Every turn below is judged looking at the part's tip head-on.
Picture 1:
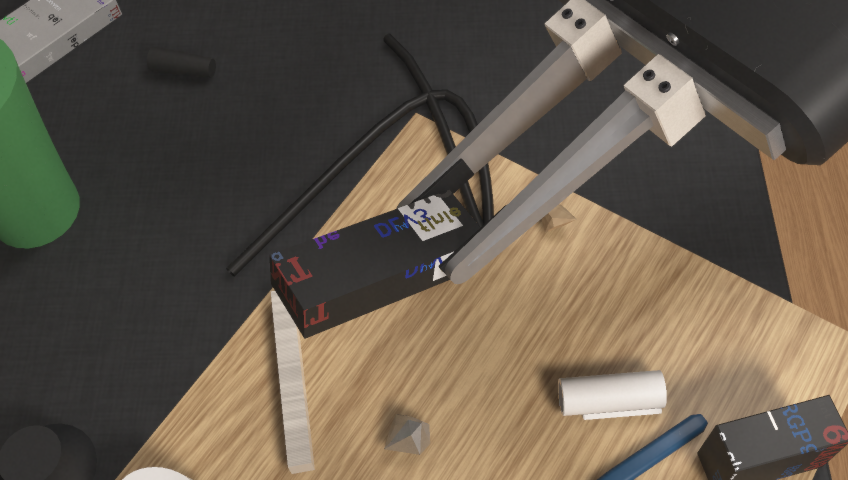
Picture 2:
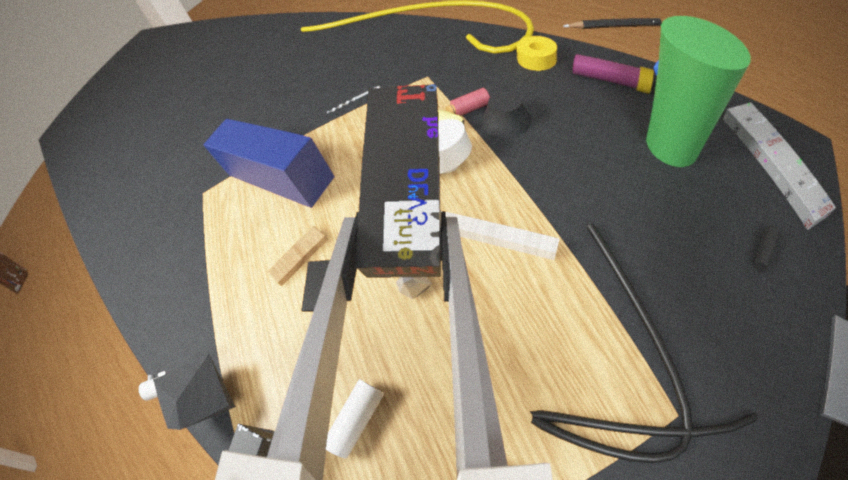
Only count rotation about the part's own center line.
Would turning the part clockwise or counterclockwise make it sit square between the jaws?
Counterclockwise

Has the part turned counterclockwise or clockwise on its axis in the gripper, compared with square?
Clockwise
